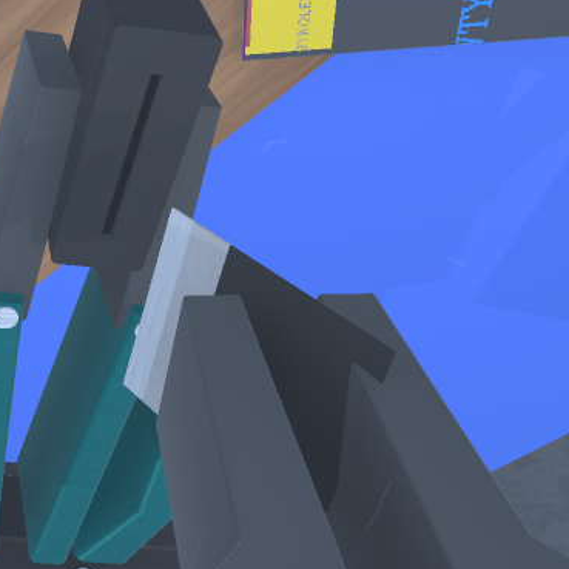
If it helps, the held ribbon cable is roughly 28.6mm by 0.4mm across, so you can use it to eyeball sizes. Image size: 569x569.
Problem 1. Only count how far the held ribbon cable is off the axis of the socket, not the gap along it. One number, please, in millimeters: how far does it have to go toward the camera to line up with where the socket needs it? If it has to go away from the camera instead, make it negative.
+6.4 mm
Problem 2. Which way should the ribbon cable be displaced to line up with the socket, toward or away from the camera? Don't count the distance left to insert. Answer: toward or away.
toward
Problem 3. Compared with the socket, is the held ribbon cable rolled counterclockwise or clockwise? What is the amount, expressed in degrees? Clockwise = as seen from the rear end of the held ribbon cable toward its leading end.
clockwise, 3°
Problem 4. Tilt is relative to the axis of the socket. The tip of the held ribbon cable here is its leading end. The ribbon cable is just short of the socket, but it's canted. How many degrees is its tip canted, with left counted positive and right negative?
+31°
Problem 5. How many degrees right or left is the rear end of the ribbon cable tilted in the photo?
31° right.
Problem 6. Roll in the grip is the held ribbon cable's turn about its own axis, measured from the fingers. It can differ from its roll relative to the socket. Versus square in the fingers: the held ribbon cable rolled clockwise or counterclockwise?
clockwise
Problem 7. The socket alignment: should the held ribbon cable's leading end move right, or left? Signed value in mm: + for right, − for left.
3.2
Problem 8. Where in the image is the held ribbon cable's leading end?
(147, 300)
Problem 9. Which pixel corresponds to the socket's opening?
(130, 160)
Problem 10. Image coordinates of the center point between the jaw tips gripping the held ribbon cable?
(259, 363)
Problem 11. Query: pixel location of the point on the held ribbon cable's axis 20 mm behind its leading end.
(260, 387)
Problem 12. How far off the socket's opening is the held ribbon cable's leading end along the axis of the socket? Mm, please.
23.2 mm
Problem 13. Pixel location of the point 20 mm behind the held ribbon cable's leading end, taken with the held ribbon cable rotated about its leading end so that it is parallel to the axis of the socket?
(179, 416)
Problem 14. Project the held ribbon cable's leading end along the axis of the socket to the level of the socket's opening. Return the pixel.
(118, 197)
